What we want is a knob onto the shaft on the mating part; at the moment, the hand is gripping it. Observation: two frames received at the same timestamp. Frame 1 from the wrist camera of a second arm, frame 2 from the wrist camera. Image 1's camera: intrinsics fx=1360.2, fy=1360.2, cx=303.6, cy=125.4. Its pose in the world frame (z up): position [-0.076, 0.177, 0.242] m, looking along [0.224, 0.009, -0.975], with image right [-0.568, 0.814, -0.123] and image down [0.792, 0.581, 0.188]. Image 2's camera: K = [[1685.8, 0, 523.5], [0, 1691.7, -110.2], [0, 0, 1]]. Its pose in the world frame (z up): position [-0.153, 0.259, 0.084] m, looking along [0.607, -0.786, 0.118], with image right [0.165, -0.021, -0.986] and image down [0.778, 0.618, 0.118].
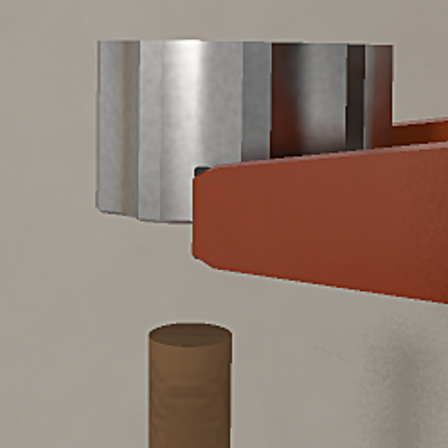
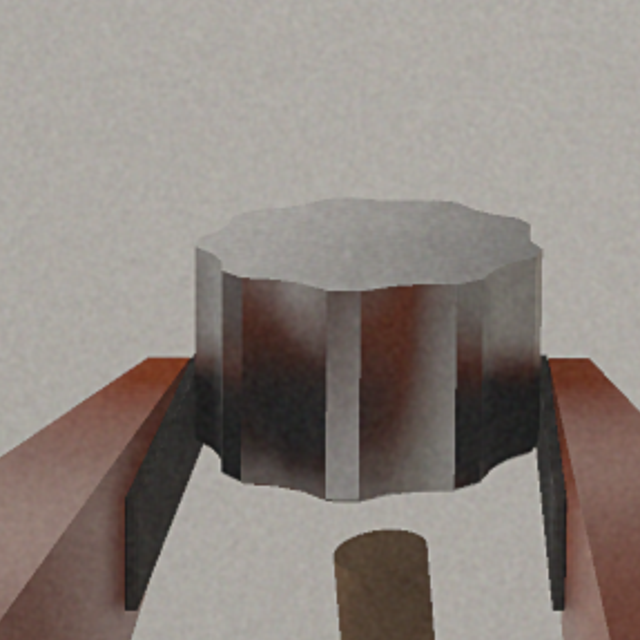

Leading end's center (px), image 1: x=243, y=209
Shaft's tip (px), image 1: x=190, y=334
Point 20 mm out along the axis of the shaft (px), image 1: x=192, y=129
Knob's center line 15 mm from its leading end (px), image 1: x=246, y=52
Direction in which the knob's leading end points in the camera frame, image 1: [-0.02, 1.00, 0.05]
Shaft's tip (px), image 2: x=380, y=550
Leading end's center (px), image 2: x=369, y=431
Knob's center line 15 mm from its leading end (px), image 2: x=371, y=249
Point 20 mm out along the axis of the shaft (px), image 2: x=361, y=320
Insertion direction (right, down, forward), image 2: [0.08, 0.99, 0.07]
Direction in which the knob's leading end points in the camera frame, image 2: [-0.02, 1.00, 0.06]
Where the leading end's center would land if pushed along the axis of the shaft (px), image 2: x=381, y=577
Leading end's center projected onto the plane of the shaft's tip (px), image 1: x=241, y=334

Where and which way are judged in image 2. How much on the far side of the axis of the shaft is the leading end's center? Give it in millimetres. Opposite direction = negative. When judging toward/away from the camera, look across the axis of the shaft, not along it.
-5

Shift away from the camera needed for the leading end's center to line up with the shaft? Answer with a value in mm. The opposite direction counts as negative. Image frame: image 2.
+5

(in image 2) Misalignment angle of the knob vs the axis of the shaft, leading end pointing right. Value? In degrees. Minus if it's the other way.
-5.2

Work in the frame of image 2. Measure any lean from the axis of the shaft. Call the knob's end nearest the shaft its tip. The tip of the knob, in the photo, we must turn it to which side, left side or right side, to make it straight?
right

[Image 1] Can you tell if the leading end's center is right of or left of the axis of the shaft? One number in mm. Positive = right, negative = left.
+5

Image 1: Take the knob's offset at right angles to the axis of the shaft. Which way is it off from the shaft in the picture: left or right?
Right
